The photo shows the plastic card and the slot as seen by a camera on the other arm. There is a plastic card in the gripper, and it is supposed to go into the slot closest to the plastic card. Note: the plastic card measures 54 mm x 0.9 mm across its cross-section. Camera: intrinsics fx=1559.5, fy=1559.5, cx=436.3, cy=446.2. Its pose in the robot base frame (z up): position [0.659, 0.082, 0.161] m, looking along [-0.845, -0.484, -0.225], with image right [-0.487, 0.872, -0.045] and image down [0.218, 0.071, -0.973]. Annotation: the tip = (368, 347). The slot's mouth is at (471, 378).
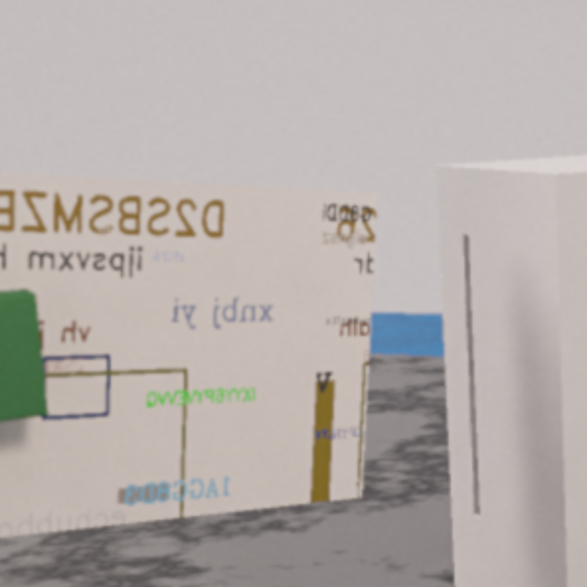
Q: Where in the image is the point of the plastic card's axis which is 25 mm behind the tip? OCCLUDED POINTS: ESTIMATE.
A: (252, 350)
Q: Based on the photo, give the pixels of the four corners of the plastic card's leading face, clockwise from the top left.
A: (374, 201), (377, 201), (362, 489), (359, 488)
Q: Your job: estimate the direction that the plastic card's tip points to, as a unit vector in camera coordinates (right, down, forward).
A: [0.74, -0.06, 0.67]
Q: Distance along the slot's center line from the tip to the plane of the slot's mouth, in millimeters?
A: 27.8 mm
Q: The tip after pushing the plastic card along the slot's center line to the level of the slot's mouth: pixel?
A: (509, 331)
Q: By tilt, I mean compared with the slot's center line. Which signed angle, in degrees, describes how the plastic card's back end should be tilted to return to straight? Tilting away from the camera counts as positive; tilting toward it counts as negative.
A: +19°
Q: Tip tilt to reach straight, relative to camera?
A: 19° toward the camera.
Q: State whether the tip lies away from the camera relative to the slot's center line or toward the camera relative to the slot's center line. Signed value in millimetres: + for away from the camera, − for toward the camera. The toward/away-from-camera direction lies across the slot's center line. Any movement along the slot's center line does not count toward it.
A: -19.8
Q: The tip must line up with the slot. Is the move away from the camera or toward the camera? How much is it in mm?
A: away, 19.8 mm
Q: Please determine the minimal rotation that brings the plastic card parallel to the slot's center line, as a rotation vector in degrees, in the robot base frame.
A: [4, 6, -18]
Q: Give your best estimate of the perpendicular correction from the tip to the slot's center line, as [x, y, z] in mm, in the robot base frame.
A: [-10.8, -14.3, -11.5]
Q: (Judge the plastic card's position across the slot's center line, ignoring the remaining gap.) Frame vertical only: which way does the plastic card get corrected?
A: Toward the bottom
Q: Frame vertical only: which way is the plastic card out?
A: Toward the top
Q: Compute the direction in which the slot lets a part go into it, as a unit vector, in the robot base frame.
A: [-0.80, 0.60, 0.00]
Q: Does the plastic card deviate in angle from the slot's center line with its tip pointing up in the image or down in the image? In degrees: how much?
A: down, 3 degrees
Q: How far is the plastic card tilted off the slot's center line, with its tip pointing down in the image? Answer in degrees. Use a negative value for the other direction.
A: 3
